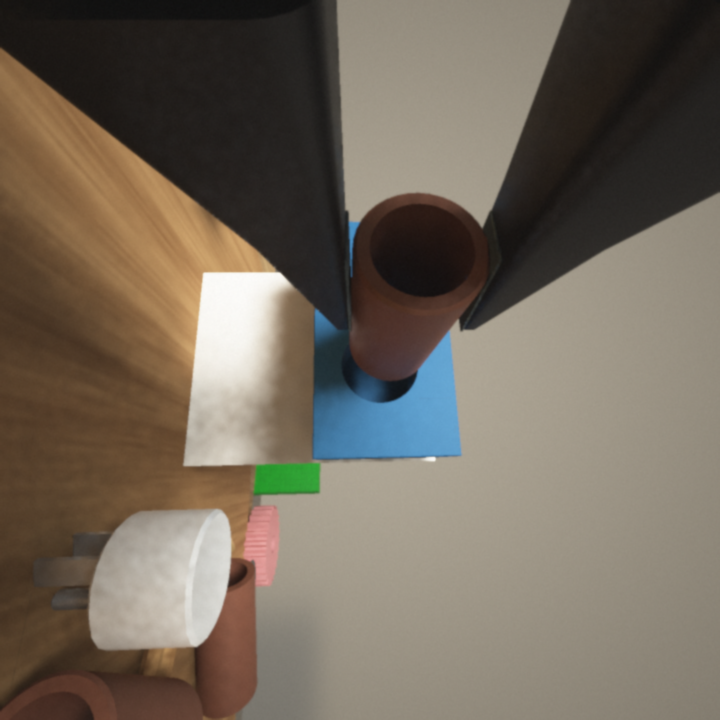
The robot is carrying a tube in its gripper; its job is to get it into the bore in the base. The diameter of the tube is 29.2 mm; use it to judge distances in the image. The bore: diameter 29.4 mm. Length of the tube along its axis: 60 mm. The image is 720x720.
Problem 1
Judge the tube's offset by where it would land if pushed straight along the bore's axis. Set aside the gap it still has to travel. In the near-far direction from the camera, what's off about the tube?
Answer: It's too far from the camera.
